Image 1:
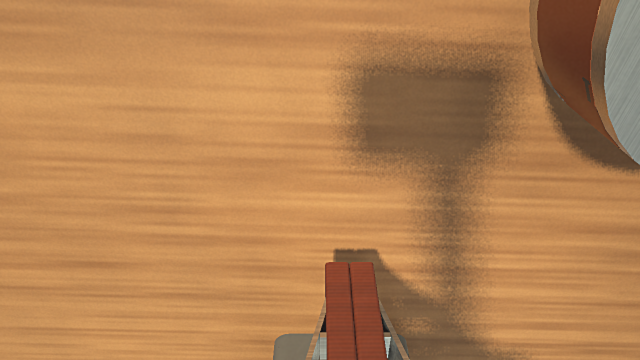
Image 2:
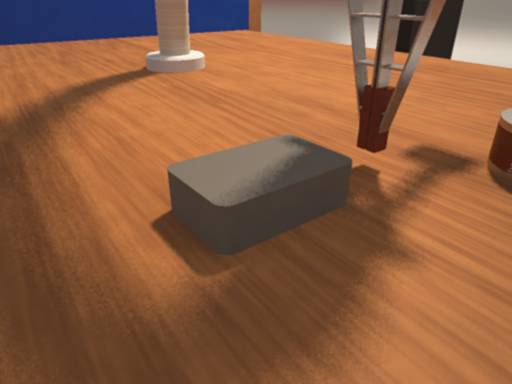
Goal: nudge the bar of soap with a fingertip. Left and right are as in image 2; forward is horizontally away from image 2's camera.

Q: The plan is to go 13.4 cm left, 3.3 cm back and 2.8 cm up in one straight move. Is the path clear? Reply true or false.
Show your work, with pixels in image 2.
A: Path of the gripper's tip: [371, 148] to [161, 123]
Height above the table: 1.4 cm to 4.1 cm
After 4.9 cm, a finger hits the bar of soap at [297, 137].
Answer: false
